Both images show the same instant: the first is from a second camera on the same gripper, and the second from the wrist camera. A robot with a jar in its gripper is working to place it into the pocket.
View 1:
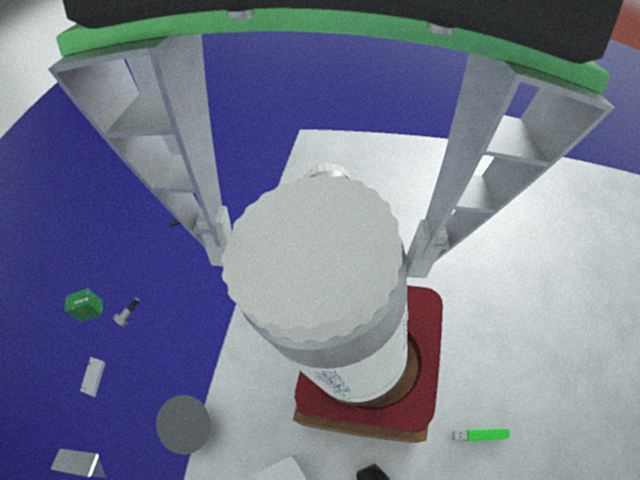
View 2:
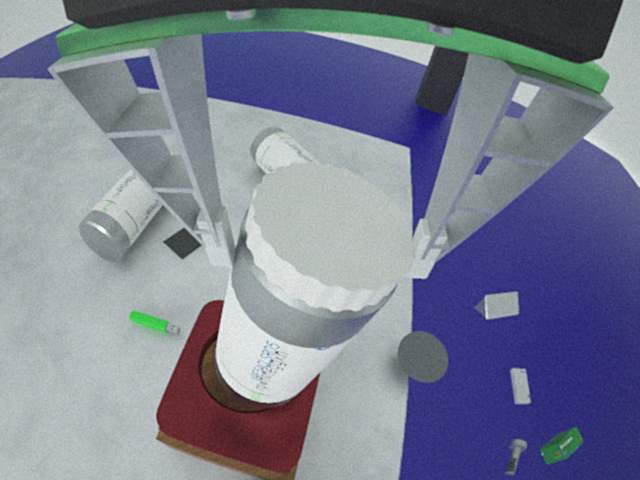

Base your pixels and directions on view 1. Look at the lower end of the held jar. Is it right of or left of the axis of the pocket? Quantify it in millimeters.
8.7 mm left
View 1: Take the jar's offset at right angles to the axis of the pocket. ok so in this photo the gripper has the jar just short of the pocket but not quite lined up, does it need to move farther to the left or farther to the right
farther to the right
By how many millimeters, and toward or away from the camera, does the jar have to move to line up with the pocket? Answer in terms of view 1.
1.7 mm away from the camera.
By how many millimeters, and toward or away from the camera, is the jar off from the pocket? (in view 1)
1.7 mm toward the camera.
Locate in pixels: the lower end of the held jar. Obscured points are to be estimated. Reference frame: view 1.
(361, 361)
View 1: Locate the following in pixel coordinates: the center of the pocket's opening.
(373, 362)
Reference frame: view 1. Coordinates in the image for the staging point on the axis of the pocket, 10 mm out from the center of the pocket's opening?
(374, 358)
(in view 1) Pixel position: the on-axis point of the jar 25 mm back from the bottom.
(356, 351)
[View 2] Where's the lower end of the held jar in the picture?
(260, 364)
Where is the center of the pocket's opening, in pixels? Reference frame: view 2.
(247, 365)
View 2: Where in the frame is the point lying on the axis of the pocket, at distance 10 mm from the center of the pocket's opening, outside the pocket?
(247, 360)
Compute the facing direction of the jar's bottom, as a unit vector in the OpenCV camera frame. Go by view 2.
[-0.31, 0.63, 0.71]
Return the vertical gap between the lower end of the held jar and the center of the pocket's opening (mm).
3.9
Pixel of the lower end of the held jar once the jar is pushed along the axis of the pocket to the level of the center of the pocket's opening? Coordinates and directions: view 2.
(260, 366)
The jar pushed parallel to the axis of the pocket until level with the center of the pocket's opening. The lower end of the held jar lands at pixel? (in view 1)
(361, 363)
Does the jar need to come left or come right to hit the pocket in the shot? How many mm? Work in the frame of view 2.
Left, 8.9 mm
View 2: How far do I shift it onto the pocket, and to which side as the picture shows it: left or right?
8.9 mm to the left
